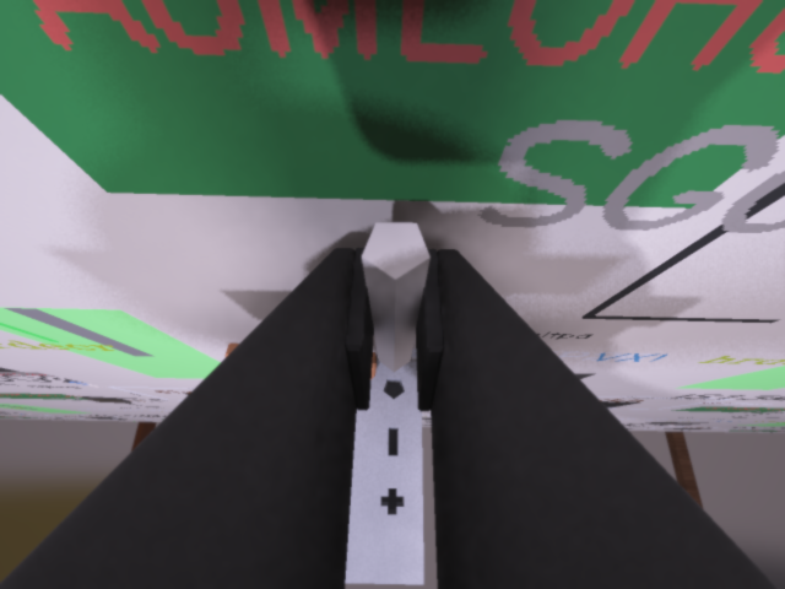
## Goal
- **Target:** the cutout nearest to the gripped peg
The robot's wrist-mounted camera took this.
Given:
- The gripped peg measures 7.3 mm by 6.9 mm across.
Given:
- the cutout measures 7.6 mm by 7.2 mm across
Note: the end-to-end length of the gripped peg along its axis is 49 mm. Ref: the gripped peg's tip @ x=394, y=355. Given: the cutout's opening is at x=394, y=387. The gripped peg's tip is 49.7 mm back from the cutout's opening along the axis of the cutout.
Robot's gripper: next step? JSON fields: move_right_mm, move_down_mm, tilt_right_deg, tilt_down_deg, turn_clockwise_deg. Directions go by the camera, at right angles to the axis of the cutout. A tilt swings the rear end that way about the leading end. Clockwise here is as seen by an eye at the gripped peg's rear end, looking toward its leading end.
{"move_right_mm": 0.0, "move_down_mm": 0.0, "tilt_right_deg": 0, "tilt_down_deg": 0, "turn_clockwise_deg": 0}

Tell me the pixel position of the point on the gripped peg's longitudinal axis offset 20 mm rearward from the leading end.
x=394, y=329

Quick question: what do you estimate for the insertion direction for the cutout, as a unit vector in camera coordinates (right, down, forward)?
[0.00, 0.38, 0.93]

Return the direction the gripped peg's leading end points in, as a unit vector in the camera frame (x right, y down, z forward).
[0.00, 0.39, 0.92]

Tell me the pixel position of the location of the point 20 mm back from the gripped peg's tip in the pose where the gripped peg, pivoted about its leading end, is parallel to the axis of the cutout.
x=394, y=330

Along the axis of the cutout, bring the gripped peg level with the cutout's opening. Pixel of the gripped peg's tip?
x=394, y=387
